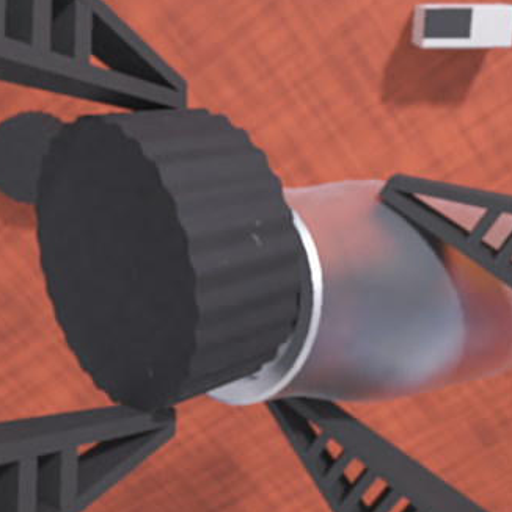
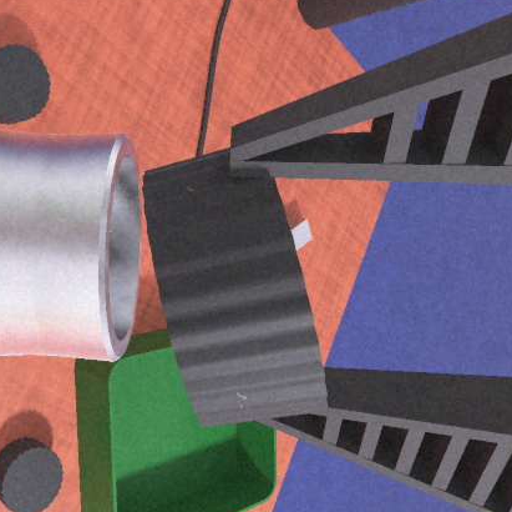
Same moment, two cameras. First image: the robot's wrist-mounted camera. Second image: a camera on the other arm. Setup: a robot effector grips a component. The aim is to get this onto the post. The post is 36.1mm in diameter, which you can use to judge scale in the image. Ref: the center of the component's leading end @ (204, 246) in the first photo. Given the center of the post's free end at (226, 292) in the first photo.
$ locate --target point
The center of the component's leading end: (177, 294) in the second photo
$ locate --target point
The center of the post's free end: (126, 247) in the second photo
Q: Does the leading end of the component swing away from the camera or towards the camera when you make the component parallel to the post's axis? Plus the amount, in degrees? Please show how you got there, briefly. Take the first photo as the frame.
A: If it were straight, the component would be seen about 44° from end-on
It's seen about 54° from end-on
Its rear end leans 54 - 44 = 10° away from the camera, so its leading end points towards the camera
Answer: away, 10°
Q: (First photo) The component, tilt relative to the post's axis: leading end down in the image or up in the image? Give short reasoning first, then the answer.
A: Leading end at (204, 246)
10 mm back along its center line: (148, 259)
If it were straight, that would be at (153, 243)
The difference has a component of 15.8 px down in the image
At about 7.12 px/mm, that's 15.8 / 7.12 = 2.2 mm
Its rear end leans asin(2.2 / 10) = 13° that way, so its leading end points up in the image
Answer: up
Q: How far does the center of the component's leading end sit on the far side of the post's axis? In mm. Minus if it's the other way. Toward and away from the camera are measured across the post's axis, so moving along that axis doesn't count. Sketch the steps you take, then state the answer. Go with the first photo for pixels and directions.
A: The first photo: leading end at (204, 246), post at (226, 292)
The second photo: leading end at (177, 294), post at (126, 247)
Let g be the gap along the axis, d the offset away from the first photo's camera, and s the offset downward in the first photo
s ≈ -7.1 mm
In the first photo it looks 3.3 mm out along the axis: 0.68 g + 0.74 d + 0.03 s = 3.3
In the second photo it looks 8.3 mm out along the axis: 0.99 g + 0.13 d - 0.1 s = 8.3
Solving: g = 8.0 mm, d = -2.6 mm
Answer: -2.6
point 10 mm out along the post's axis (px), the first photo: (181, 293)
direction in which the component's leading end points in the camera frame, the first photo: [0.73, -0.21, 0.65]
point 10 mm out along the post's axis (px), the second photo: (190, 250)
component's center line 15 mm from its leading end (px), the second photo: (274, 274)
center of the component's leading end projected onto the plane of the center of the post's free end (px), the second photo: (127, 291)
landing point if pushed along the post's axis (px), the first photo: (239, 248)
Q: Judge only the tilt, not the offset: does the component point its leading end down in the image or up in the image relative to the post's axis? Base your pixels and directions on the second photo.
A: down
